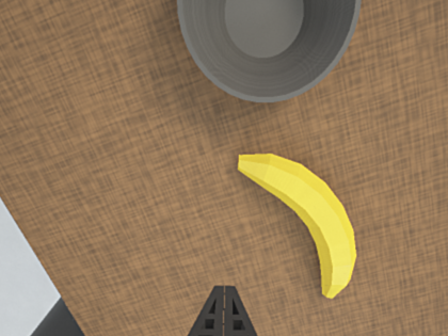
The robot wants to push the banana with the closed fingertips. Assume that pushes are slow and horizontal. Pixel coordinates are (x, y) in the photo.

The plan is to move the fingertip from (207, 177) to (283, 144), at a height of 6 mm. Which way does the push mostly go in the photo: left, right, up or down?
right

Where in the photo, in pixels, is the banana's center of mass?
(315, 220)

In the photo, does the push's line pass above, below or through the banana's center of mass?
Above it

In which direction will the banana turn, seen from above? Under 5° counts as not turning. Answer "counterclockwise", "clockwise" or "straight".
clockwise
